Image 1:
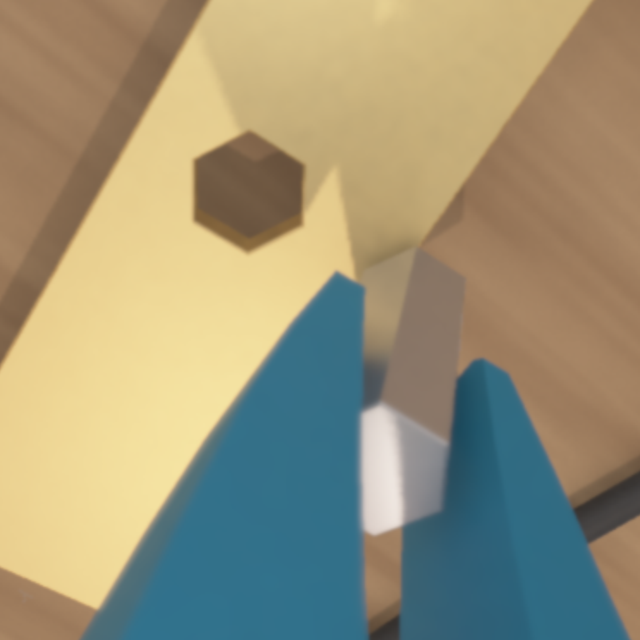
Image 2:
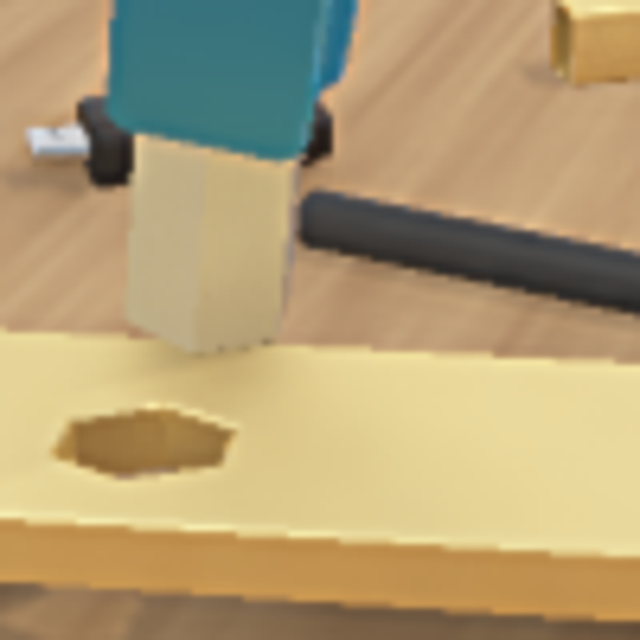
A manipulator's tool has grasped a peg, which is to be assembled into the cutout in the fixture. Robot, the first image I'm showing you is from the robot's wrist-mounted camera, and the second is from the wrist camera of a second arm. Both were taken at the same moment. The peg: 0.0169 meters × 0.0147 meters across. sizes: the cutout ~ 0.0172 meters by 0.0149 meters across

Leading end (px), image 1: (413, 300)
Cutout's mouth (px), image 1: (248, 194)
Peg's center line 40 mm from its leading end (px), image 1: (384, 438)
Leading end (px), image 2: (207, 312)
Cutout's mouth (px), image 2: (144, 440)
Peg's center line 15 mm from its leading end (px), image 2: (218, 172)
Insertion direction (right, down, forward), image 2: [0.01, 0.89, 0.46]
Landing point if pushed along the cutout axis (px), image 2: (208, 327)
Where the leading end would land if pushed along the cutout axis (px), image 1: (412, 296)
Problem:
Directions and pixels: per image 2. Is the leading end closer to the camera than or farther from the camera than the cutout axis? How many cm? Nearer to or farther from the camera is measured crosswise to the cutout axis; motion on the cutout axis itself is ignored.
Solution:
Farther, 2.7 cm
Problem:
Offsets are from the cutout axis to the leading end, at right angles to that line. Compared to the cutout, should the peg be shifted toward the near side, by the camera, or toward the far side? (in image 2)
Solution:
Toward the near side, 27 mm.
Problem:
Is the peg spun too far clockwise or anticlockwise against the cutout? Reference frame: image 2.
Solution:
anticlockwise
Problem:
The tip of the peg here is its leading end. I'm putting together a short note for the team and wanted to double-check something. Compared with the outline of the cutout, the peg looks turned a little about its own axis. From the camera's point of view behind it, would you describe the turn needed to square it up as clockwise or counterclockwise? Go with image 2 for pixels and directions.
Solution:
Clockwise
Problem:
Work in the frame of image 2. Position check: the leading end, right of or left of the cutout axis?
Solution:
Right
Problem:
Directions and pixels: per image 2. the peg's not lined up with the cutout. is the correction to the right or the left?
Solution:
to the left
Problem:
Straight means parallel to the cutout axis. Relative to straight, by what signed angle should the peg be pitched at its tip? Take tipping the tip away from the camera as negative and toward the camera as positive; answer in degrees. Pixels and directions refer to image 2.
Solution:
+10.0°
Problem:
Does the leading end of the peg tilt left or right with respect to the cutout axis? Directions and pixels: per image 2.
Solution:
Left
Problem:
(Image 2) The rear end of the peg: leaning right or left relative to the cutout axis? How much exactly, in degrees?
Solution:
Right, 4.8°
